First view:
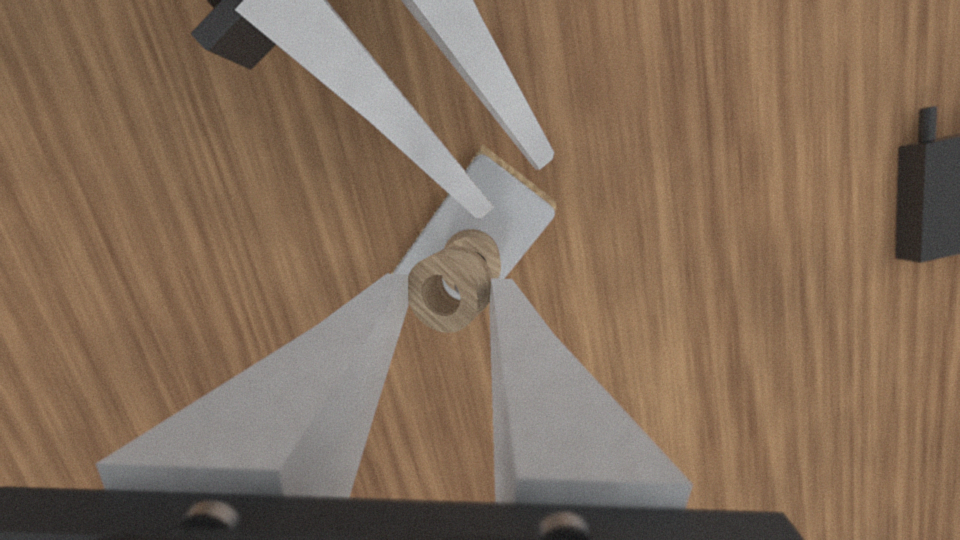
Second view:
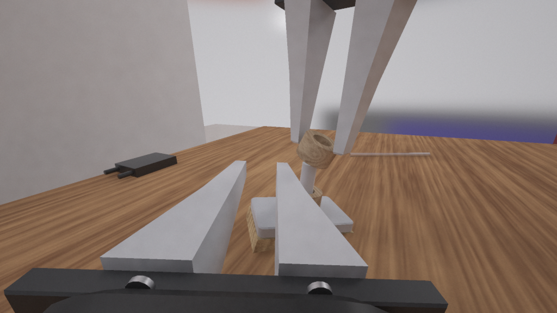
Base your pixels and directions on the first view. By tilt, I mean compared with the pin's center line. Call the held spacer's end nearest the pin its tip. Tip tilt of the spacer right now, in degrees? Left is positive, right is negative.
-22°
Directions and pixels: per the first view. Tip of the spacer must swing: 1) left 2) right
1
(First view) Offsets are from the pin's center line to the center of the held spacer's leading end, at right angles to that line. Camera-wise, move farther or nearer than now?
Farther
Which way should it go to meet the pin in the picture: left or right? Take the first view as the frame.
Right
